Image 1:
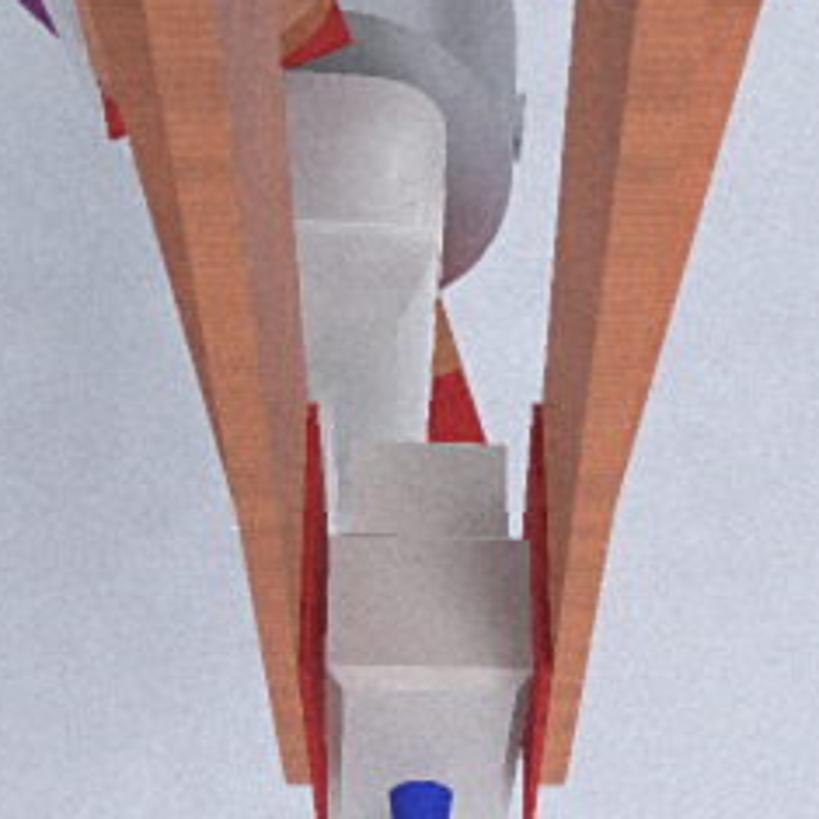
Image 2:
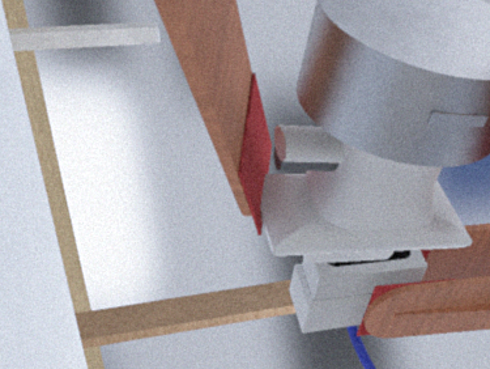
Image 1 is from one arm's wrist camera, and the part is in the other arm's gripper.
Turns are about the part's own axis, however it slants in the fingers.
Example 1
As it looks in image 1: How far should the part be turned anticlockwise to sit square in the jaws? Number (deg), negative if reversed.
21
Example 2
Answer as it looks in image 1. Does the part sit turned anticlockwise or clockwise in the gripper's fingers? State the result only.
Clockwise
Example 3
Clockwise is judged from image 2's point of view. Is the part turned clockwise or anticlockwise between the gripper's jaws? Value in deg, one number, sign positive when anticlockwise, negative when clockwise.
21
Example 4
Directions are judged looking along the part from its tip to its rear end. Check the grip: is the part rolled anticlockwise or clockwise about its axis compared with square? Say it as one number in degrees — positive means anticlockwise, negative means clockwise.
-21
